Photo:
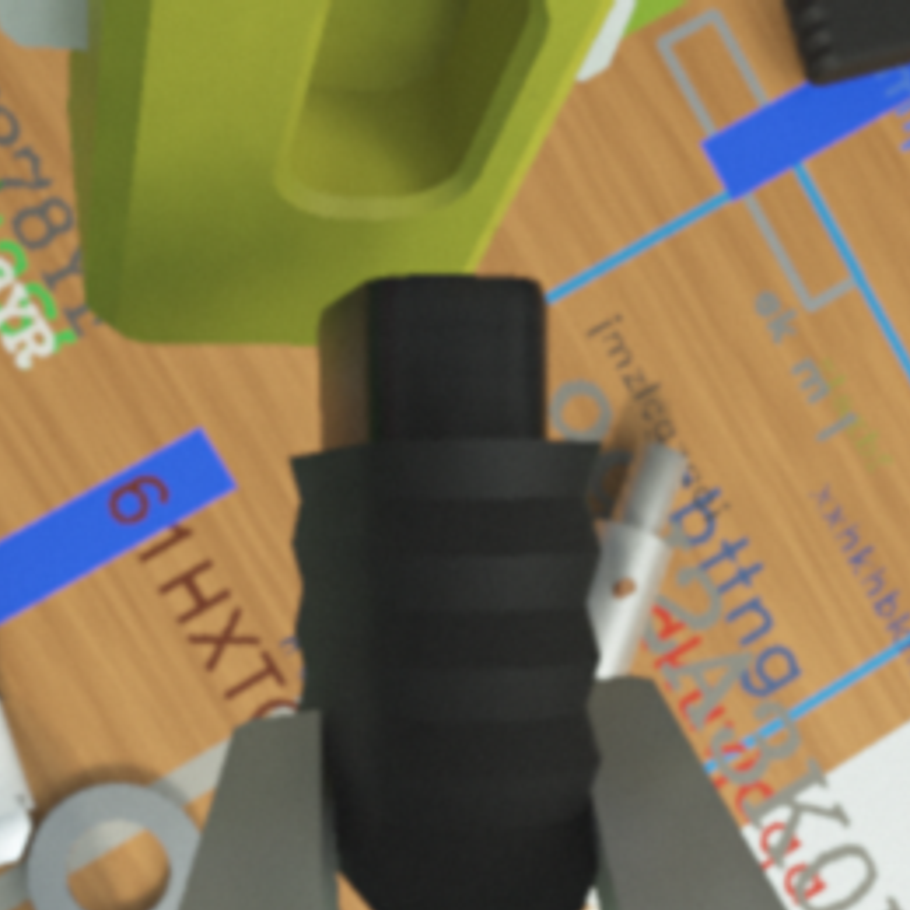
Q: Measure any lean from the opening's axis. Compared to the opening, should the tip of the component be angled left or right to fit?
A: Left.
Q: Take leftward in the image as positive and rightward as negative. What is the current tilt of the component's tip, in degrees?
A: -6°
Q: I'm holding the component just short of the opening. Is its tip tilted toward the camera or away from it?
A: Toward the camera.
